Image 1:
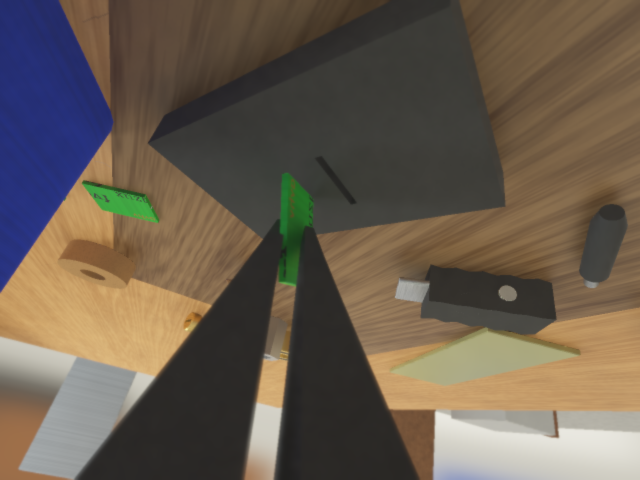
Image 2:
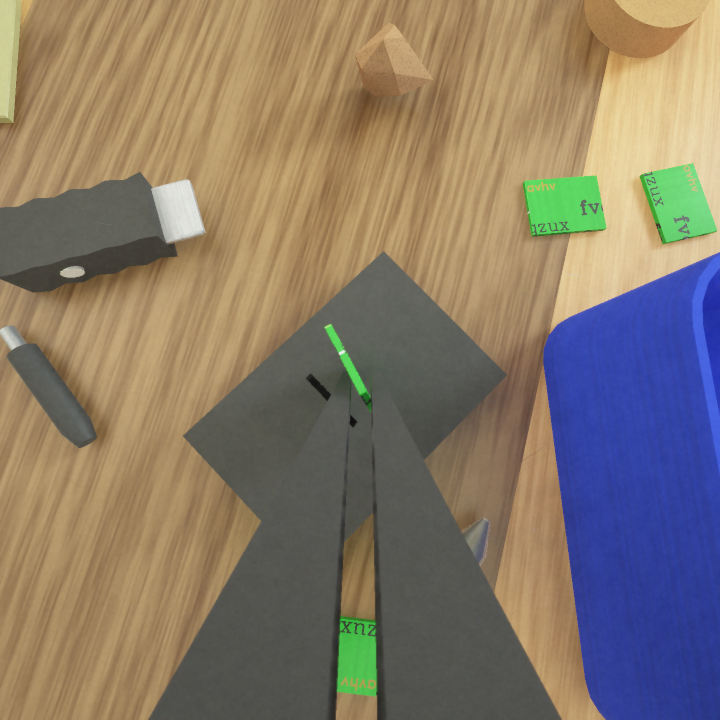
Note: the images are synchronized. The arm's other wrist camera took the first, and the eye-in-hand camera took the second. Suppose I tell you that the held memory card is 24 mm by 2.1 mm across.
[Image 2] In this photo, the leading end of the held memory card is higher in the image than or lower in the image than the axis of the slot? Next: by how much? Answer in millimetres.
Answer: 2.3 mm higher
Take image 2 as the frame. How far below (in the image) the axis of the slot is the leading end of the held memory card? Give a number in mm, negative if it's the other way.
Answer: -2.3
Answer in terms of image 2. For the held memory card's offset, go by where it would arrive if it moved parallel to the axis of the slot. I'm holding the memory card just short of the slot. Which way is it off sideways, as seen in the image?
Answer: Right.
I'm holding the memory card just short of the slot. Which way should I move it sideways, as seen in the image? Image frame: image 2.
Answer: Left.
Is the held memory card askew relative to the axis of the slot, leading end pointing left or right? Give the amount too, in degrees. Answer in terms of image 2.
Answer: 14° right
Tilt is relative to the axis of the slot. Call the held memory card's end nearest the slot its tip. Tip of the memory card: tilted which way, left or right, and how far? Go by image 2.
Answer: 14° to the right
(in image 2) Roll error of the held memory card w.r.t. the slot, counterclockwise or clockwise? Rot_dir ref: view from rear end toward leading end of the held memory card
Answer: Clockwise
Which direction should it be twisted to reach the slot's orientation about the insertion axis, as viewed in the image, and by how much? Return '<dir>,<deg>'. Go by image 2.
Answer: counterclockwise,17
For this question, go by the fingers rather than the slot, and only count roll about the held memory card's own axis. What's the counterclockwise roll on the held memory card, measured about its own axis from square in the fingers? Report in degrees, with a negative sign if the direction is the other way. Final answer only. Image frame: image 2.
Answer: 27
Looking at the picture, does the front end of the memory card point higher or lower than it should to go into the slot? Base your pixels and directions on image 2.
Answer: lower
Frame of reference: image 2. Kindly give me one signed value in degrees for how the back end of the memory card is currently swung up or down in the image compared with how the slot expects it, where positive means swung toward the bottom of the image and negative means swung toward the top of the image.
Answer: -15°
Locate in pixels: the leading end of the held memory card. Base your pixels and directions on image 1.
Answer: [299, 187]
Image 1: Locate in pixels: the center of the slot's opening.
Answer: [337, 182]
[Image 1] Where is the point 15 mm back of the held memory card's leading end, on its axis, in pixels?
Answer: [298, 232]
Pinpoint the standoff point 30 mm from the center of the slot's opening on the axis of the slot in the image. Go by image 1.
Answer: [319, 262]
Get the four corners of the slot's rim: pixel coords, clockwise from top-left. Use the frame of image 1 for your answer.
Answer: [314, 158], [321, 155], [357, 203], [350, 204]
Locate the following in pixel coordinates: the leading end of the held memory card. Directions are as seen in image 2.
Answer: [365, 393]
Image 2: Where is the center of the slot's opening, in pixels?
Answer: [331, 400]
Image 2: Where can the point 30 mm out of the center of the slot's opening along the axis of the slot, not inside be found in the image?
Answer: [330, 396]
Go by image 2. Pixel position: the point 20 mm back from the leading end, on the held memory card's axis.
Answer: [353, 372]
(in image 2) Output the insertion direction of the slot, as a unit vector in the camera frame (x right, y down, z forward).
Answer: [-0.05, 0.13, 0.99]
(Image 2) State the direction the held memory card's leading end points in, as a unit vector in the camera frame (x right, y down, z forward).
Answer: [0.19, 0.38, 0.91]
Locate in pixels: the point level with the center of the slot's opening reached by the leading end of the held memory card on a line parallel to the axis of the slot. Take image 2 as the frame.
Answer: [364, 393]
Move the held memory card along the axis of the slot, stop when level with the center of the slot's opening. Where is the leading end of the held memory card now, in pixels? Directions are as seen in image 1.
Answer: [302, 176]
